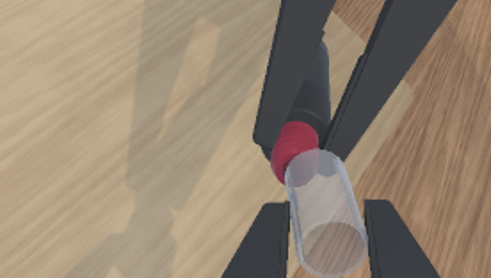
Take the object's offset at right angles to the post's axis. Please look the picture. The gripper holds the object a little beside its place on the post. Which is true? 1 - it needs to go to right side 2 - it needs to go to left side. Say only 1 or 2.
2

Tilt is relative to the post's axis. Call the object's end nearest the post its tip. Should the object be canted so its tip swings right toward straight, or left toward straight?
Right

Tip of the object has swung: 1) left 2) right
1
